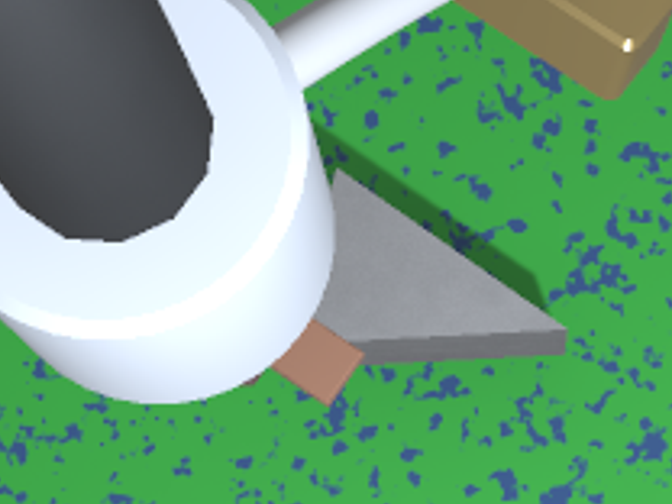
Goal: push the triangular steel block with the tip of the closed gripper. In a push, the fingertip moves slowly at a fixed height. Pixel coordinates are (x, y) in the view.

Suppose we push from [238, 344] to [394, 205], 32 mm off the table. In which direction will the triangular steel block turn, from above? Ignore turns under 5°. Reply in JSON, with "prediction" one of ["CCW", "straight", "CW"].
{"prediction": "CW"}
